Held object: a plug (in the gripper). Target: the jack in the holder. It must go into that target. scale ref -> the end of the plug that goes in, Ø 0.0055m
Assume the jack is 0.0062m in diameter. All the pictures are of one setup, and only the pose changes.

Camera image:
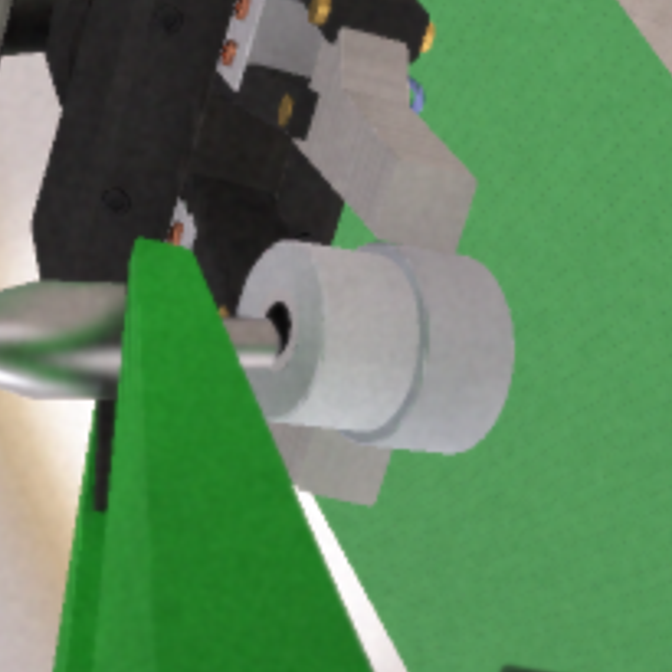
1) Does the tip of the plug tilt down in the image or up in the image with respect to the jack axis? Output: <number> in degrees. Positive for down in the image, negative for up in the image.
-6

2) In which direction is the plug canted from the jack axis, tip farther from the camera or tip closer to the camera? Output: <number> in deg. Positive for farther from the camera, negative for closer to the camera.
-4

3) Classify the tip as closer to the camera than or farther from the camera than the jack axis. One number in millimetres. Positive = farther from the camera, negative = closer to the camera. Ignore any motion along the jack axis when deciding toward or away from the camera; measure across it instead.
-3.2

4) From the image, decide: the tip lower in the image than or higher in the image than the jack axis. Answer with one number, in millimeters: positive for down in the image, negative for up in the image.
1.6

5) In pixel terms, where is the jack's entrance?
x=276, y=329

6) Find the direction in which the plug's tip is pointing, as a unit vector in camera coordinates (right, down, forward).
[0.93, 0.10, 0.36]

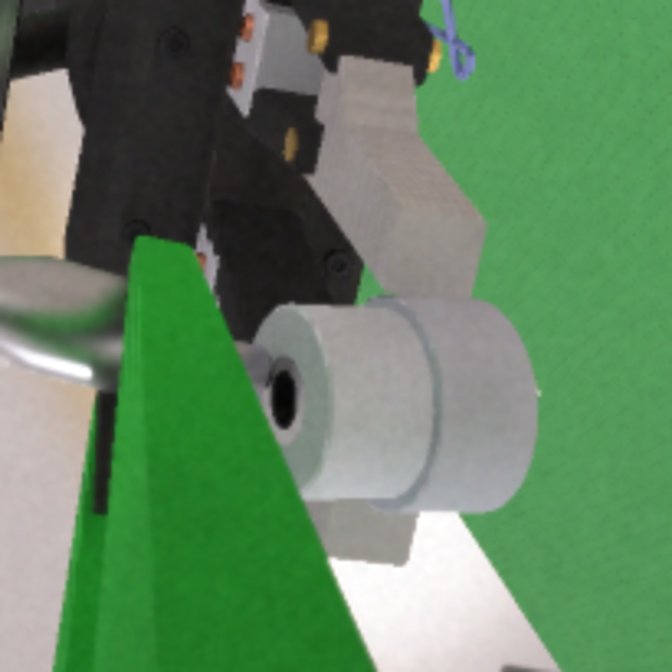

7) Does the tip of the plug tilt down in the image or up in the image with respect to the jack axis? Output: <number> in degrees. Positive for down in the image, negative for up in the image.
12

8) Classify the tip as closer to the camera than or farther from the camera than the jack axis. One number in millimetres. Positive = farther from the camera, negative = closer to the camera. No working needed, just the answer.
3.4

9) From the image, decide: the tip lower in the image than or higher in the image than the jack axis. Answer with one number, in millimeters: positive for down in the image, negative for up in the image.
-2.6

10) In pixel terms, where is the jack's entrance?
x=284, y=399

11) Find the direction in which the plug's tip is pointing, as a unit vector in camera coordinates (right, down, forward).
[0.90, 0.31, 0.30]

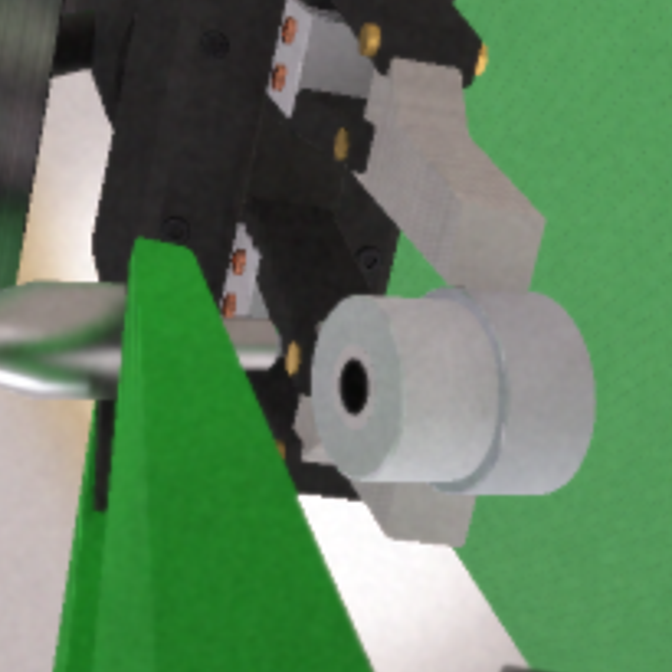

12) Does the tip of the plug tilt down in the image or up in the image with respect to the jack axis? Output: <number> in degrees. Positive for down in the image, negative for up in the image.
-1

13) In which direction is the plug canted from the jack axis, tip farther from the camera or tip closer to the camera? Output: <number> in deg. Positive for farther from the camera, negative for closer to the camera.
-2

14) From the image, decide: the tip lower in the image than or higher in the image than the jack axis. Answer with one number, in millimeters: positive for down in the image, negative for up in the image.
-4.3

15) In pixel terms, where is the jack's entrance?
x=354, y=386

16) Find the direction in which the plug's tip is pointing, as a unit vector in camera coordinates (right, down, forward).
[0.93, 0.10, 0.36]

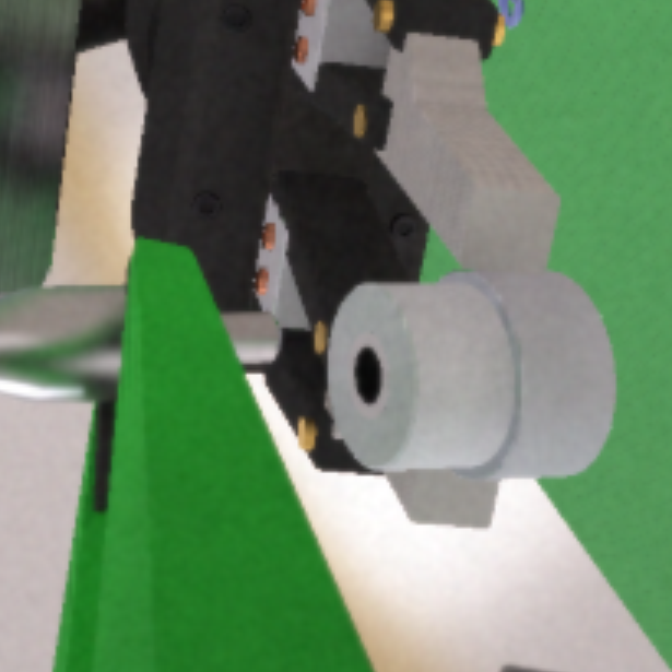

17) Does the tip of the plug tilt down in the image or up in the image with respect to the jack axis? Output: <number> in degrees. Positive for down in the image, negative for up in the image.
-1

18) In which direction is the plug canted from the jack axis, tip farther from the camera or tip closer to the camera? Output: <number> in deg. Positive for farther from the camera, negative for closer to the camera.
-1

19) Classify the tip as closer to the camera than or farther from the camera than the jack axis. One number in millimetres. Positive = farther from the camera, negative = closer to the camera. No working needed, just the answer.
1.1

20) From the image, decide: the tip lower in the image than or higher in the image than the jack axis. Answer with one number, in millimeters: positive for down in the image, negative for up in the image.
-4.3

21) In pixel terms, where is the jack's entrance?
x=368, y=375

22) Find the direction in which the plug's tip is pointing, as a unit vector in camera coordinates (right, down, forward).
[0.94, 0.04, 0.33]

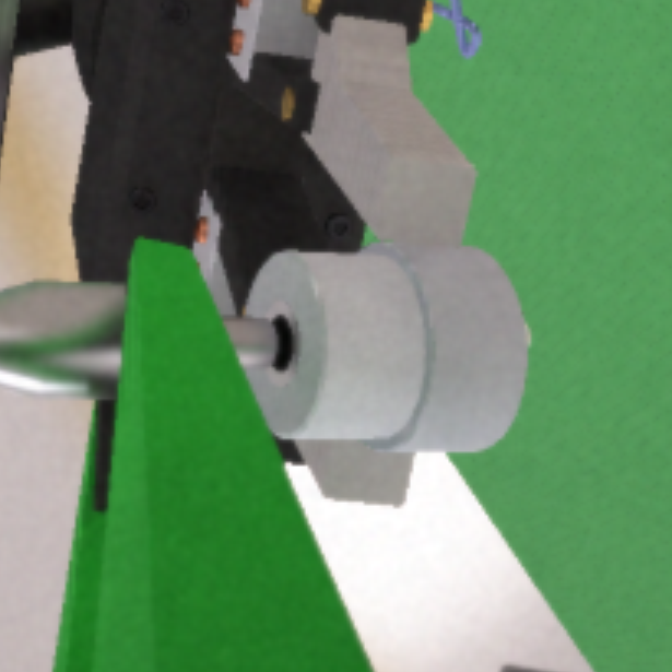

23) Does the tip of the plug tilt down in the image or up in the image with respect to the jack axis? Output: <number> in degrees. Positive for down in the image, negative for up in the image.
0

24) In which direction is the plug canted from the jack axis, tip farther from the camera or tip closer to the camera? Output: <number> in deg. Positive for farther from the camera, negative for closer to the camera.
0

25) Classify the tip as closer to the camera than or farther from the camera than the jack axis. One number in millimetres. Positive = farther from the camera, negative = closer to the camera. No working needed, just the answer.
0.0

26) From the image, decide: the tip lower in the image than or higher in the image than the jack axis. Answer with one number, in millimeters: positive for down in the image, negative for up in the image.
0.0

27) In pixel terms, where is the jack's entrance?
x=280, y=343

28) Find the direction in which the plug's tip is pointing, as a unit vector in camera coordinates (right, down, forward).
[0.93, 0.10, 0.36]

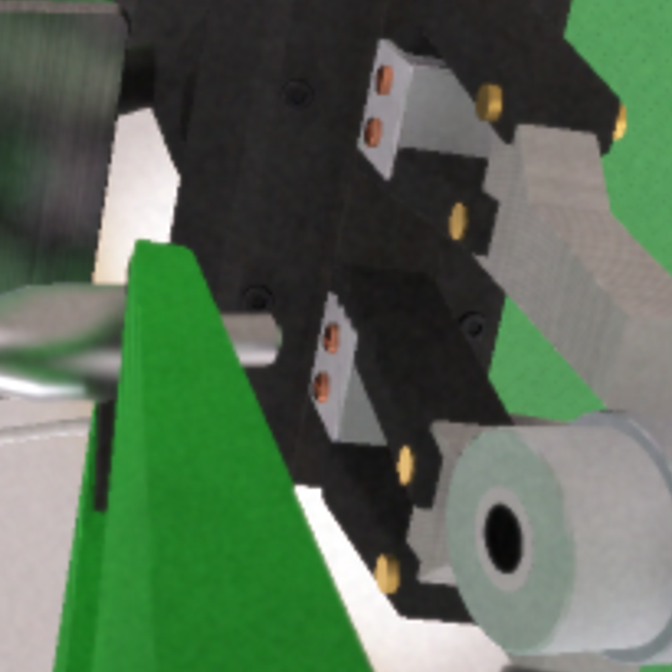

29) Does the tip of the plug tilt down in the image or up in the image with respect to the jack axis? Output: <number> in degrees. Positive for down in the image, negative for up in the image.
-2

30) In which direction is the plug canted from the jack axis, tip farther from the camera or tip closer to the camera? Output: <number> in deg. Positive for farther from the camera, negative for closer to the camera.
-2

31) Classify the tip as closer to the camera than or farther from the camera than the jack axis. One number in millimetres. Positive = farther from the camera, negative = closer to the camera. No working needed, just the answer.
23.9

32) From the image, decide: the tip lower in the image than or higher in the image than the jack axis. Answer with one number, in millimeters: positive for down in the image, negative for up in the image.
-19.3

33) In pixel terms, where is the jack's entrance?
x=503, y=538

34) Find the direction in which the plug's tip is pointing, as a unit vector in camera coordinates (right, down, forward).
[0.94, 0.06, 0.33]

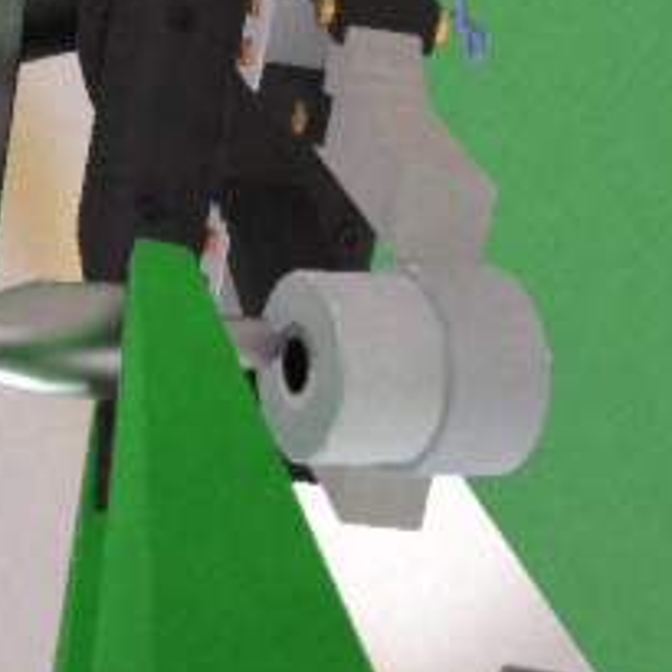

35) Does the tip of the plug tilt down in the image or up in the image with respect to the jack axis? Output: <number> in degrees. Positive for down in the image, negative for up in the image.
0

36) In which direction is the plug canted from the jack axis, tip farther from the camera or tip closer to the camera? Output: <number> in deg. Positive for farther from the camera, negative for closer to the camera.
0

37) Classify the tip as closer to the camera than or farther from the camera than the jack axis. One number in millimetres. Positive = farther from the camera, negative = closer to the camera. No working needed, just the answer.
3.7

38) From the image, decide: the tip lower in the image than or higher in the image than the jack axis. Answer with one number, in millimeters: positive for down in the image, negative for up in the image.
-2.3

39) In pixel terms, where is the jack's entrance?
x=295, y=365

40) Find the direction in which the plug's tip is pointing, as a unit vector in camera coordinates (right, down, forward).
[0.93, 0.10, 0.36]

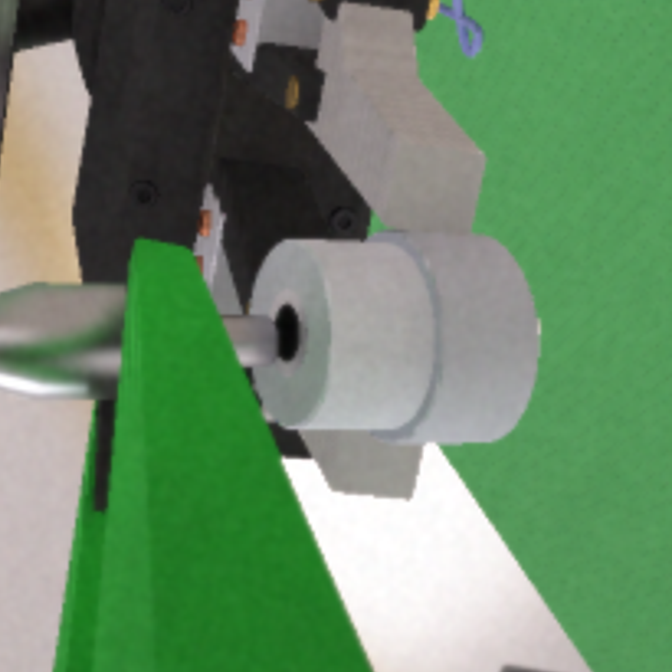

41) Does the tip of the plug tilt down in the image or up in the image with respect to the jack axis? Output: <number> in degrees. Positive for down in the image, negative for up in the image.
-1

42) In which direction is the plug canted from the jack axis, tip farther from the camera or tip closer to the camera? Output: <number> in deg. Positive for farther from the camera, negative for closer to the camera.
-2

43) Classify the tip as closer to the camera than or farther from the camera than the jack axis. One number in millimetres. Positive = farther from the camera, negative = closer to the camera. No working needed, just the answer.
2.8

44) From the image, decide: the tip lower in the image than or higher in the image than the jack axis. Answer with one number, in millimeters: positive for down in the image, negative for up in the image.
0.8

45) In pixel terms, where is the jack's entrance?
x=287, y=332

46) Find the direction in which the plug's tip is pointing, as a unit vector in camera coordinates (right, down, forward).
[0.94, 0.07, 0.33]
